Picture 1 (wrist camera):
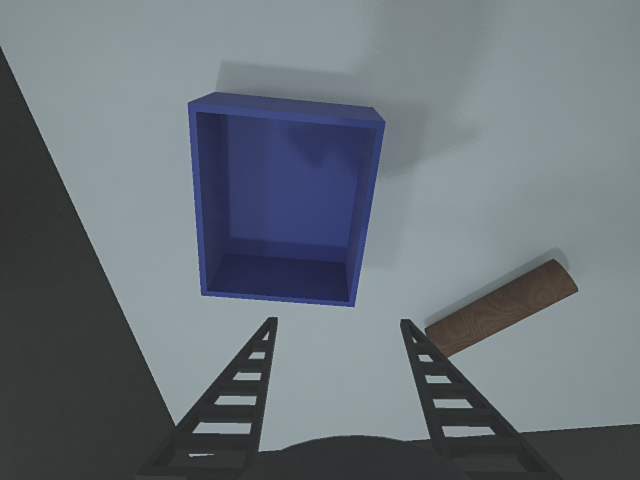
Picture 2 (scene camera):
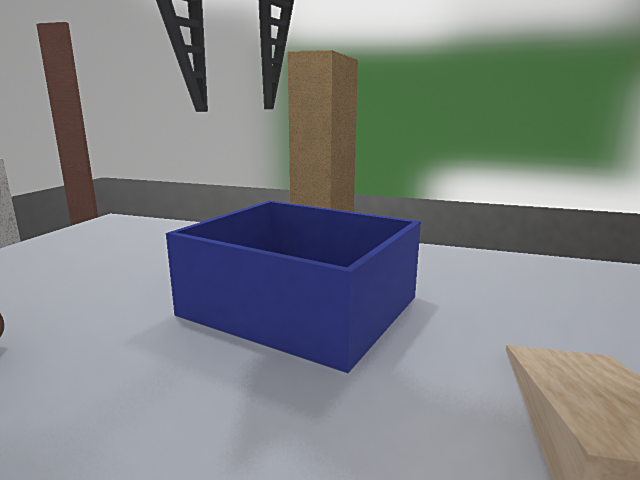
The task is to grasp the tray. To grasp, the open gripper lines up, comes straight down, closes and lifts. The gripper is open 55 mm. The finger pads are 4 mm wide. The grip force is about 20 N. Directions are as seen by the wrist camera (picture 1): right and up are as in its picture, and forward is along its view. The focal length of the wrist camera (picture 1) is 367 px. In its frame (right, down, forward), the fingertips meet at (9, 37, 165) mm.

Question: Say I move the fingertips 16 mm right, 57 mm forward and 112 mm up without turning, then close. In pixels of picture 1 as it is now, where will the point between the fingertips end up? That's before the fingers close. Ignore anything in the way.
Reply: (361, 114)

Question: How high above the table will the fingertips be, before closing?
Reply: 21 mm

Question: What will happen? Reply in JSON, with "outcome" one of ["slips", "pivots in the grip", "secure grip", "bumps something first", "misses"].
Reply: {"outcome": "bumps something first"}

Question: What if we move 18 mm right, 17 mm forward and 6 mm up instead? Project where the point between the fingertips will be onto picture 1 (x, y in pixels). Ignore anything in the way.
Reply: (373, 301)

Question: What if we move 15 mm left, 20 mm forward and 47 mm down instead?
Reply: (308, 405)

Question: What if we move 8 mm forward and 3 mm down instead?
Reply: (338, 323)

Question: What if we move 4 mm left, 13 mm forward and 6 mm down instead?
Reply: (328, 326)

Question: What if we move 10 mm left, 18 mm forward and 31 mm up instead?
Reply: (316, 250)

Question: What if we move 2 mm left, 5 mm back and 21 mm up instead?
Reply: (335, 275)

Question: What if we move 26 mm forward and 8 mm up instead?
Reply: (335, 295)

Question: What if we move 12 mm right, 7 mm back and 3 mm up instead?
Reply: (369, 317)
